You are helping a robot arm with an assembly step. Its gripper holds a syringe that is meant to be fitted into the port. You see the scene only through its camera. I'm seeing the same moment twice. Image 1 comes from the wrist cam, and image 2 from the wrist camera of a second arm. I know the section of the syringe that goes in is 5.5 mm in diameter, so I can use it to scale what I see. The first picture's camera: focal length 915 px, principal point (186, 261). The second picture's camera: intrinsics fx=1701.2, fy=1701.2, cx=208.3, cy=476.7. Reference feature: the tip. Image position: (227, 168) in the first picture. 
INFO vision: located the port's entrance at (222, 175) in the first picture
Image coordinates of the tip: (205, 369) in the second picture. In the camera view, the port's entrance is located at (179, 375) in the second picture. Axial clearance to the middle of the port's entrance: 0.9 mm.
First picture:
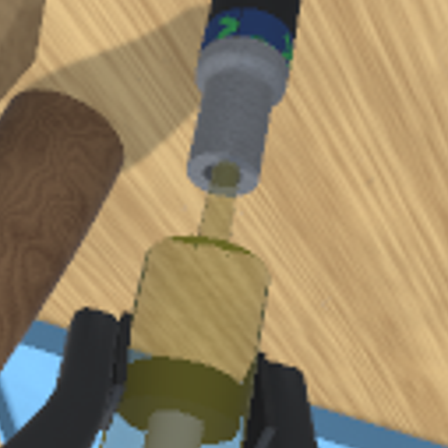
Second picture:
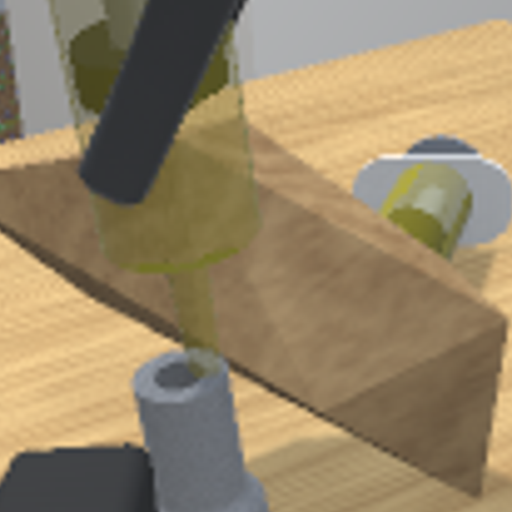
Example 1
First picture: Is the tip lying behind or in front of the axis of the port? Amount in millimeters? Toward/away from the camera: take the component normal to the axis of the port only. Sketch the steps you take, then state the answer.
The first picture: tip at (227, 168), port at (222, 175)
The second picture: tip at (205, 369), port at (179, 375)
Let g be the gap along the axis, d the offset away from the first picture's camera, and s the offset to the right in the first picture
s ≈ 0.6 mm
In the first picture it looks -1.4 mm out along the axis: 0.82 g + 0.57 d = -1.4
In the second picture it looks 3.5 mm across the axis (right is positive): -0.99 d - 0.14 s = 3.5
Solving: g = 0.8 mm, d = -3.6 mm
Final answer: 3.6 mm in front
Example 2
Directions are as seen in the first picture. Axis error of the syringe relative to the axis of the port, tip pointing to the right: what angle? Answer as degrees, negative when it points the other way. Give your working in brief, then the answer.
Tip at (227, 168)
30 mm back along its center line: (196, 323)
If it were straight, that would be at (197, 323)
The difference has a component of 0.9 px to the left
At about 6.45 px/mm, that's 0.9 / 6.45 = 0.1 mm
Its tail end leans asin(0.1 / 30) = 0° that way
Final answer: 0
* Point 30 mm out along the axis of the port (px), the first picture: (192, 327)
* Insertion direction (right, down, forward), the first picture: [0.18, -0.85, 0.49]
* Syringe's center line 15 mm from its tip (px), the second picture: (187, 270)
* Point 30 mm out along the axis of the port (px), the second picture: (139, 171)
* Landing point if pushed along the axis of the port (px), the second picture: (206, 374)
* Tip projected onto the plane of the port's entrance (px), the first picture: (228, 164)
